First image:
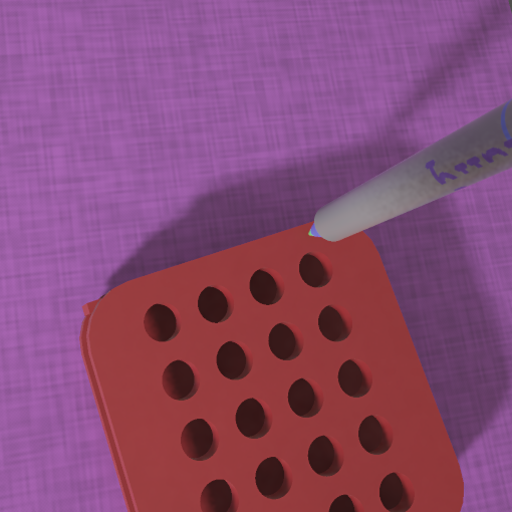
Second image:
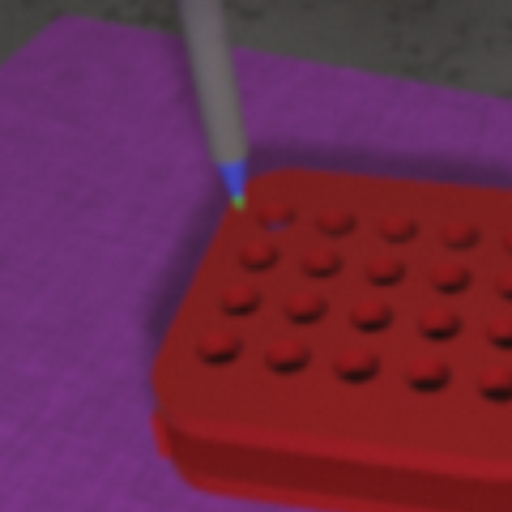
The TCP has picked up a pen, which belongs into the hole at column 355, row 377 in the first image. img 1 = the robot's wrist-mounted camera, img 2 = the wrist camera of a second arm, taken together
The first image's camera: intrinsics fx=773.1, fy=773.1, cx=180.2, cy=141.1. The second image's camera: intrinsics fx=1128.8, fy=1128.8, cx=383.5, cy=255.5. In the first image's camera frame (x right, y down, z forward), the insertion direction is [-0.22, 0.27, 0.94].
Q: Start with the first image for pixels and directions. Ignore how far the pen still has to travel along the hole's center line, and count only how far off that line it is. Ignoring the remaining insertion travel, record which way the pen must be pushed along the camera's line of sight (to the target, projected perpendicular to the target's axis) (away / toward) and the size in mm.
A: Away, 4.4 mm
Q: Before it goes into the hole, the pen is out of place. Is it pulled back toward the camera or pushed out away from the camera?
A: Pulled back
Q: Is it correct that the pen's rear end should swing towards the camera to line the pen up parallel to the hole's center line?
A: no
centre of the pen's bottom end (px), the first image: (310, 233)
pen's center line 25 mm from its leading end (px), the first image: (339, 218)
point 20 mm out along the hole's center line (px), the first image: (388, 379)
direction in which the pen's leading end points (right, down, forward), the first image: [-0.16, 0.27, 0.95]
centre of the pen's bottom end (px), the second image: (240, 206)
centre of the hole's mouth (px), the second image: (397, 229)
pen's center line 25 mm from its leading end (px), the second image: (225, 132)
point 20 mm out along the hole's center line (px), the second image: (395, 167)
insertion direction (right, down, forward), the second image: [0.03, 0.75, 0.66]
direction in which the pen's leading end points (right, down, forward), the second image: [0.06, 0.71, 0.70]
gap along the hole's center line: 0.2 mm
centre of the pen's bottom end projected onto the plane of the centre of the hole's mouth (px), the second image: (240, 207)
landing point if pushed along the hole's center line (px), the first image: (310, 233)
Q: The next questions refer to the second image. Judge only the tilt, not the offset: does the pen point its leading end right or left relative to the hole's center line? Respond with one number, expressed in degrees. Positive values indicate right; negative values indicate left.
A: 2
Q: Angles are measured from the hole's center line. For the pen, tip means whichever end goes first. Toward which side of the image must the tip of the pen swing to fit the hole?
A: Left
